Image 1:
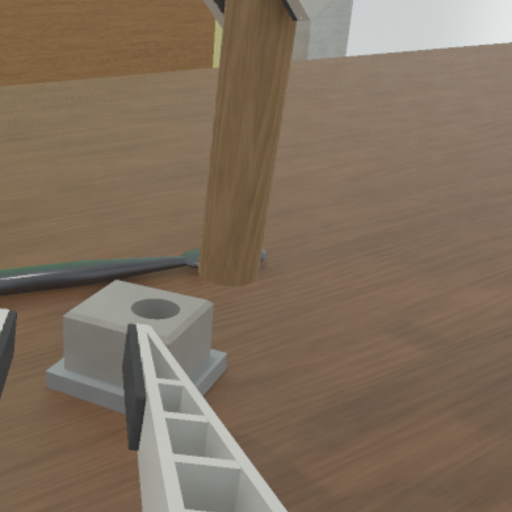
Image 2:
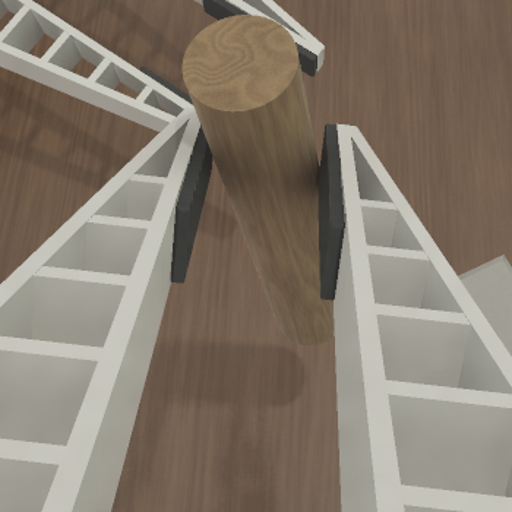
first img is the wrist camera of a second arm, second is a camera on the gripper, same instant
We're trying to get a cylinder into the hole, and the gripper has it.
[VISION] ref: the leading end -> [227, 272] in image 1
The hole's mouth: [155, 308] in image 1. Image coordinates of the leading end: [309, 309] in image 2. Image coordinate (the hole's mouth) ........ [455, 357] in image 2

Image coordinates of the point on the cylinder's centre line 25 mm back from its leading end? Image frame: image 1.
[239, 179]
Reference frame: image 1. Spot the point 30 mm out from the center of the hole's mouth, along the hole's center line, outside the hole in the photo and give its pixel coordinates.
[158, 216]
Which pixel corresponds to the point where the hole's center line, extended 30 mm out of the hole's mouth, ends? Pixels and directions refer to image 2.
[475, 317]
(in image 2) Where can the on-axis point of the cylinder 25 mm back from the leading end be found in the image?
[296, 263]
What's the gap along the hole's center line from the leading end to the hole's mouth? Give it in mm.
24.0 mm
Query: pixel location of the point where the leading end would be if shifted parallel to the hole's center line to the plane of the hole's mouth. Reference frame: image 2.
[309, 342]
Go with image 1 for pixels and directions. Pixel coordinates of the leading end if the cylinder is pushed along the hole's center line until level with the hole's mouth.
[221, 354]
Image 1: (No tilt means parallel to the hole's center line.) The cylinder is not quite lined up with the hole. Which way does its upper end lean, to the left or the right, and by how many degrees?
To the right, 2°
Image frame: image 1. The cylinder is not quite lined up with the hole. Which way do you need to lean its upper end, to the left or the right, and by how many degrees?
To the left, 2°
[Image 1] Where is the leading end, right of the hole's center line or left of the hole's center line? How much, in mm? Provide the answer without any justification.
19.5 mm right
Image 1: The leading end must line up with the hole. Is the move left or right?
left
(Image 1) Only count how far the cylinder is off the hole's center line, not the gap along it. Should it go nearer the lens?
No
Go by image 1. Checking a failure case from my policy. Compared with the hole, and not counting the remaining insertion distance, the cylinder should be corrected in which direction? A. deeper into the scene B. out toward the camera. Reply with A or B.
A
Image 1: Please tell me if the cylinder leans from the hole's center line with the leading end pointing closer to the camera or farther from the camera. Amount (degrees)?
6° farther
